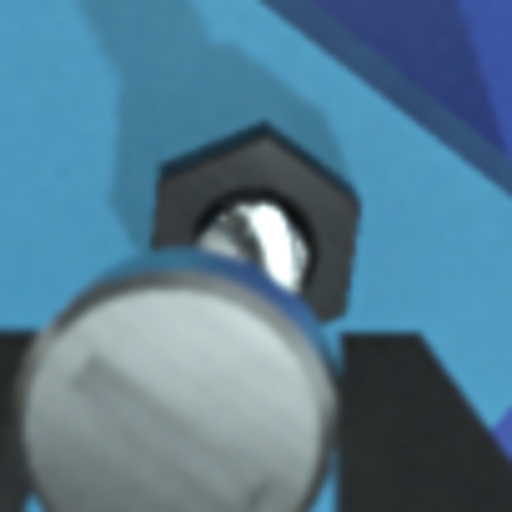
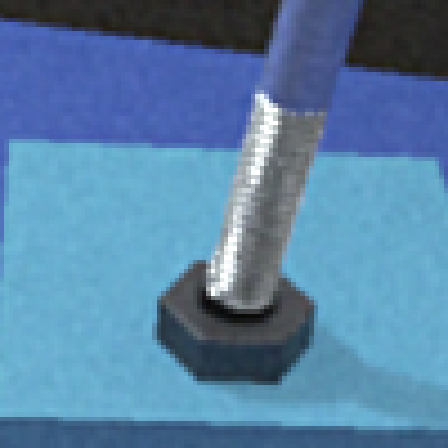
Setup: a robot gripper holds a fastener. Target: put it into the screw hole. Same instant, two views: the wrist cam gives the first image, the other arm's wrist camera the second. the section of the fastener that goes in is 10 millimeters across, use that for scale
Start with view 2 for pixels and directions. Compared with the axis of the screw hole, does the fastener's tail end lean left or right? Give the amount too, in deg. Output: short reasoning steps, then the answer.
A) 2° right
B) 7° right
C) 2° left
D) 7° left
Tip at [239, 290]
30 mm back along its center line: [290, 109]
If it were straight, that would be at [261, 104]
The difference has a component of 29.6 px right
At about 7.5 px/mm, that's 29.6 / 7.5 = 3.9 mm
Its tail end leans asin(3.9 / 30) = 7° that way, so its tip points left
Final answer: B
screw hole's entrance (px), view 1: [254, 250]
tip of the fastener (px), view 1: [253, 254]
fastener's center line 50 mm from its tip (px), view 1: [196, 380]
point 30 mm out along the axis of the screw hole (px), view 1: [261, 346]
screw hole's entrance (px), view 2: [238, 298]
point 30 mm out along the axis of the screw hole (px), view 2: [260, 114]
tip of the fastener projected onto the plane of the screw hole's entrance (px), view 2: [238, 298]
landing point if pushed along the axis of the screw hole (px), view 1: [253, 250]
